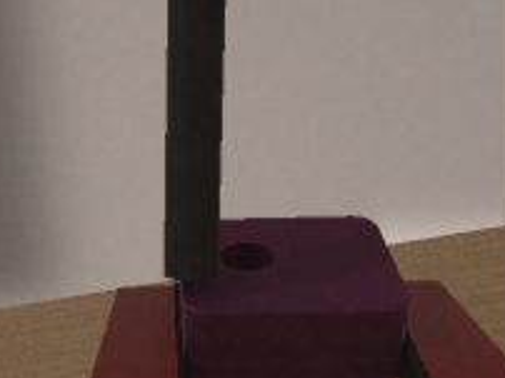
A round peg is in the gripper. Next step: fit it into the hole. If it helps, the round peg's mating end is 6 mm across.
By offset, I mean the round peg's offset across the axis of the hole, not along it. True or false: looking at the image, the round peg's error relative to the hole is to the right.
False
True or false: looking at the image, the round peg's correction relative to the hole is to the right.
True
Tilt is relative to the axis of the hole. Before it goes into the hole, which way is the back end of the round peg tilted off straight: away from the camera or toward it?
The back end is tilted 22° away from the camera.
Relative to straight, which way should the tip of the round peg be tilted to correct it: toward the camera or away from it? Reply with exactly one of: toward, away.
away
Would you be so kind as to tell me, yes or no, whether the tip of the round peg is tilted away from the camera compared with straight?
No
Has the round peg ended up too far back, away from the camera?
No
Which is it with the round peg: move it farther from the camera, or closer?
Move it farther from the camera, 7 mm.
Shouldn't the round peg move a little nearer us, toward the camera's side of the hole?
No
